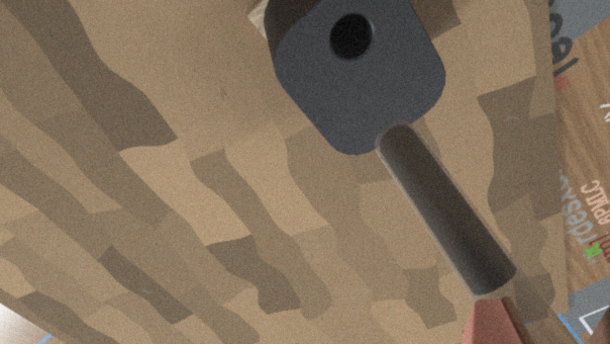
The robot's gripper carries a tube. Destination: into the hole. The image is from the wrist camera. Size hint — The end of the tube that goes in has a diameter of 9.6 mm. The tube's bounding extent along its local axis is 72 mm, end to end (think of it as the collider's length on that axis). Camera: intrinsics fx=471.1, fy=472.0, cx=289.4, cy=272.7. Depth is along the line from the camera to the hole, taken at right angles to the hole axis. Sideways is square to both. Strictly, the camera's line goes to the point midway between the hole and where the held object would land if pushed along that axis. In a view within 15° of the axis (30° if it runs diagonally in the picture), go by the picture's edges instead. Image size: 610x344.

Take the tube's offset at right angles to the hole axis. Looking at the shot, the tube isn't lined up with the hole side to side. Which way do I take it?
Right
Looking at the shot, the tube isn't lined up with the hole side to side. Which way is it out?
Left
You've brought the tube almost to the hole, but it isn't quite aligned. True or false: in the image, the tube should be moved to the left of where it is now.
False
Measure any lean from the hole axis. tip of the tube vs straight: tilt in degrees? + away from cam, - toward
-15°
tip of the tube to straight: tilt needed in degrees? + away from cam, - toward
+15°
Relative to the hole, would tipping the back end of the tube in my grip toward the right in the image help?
No
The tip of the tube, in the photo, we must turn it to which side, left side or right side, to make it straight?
right
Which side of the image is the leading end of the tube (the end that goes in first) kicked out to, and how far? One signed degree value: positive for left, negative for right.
4°
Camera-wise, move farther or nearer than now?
Nearer
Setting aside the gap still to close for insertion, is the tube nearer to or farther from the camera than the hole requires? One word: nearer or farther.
farther
